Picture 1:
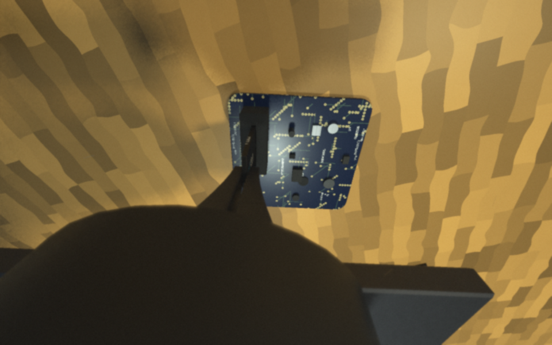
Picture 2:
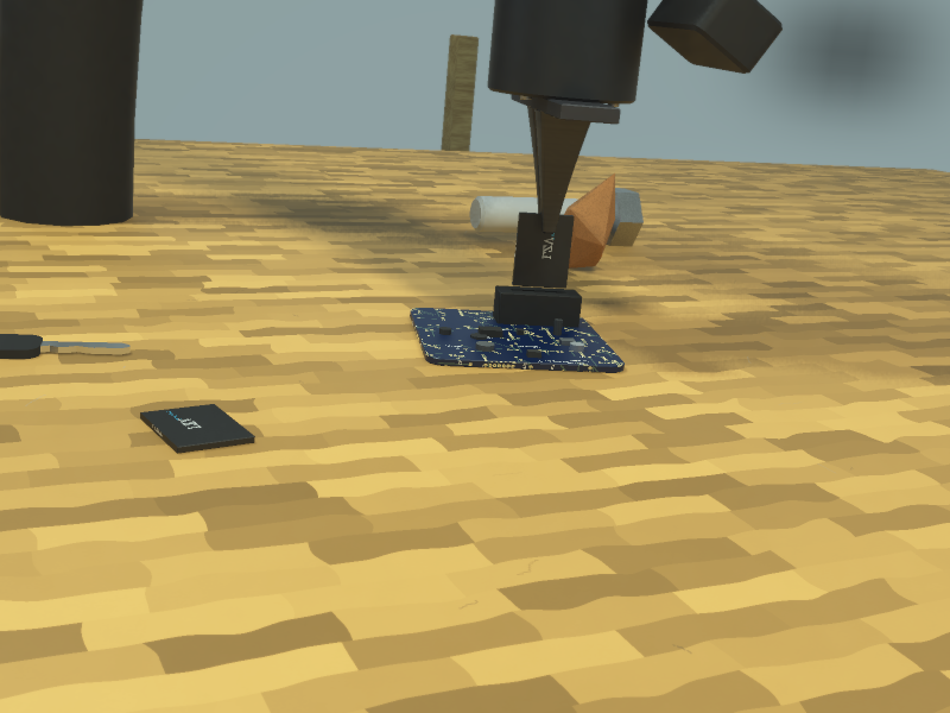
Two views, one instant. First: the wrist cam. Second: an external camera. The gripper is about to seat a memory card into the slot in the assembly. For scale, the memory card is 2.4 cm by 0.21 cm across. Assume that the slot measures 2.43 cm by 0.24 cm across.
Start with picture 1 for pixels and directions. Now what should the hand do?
It's lined up and straight, so slide it straight in.
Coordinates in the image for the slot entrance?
(253, 146)
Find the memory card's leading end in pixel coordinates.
(253, 148)
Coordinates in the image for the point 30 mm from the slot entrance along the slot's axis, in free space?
(246, 177)
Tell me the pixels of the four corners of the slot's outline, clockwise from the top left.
(251, 125), (255, 125), (256, 166), (252, 166)
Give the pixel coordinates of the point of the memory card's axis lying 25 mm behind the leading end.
(247, 173)
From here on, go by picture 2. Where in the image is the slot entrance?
(538, 291)
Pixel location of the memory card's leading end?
(539, 286)
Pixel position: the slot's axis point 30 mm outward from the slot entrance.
(545, 223)
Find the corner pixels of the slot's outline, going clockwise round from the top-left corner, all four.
(510, 288), (565, 291), (566, 293), (511, 290)
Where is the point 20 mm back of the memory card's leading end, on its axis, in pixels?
(543, 241)
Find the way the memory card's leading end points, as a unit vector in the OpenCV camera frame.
[-0.09, 0.96, 0.27]
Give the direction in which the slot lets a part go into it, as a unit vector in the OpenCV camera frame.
[-0.09, 0.96, 0.27]
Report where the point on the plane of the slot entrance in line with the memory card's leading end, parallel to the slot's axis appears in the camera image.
(538, 291)
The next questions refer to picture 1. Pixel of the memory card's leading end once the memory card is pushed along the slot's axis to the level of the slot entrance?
(253, 146)
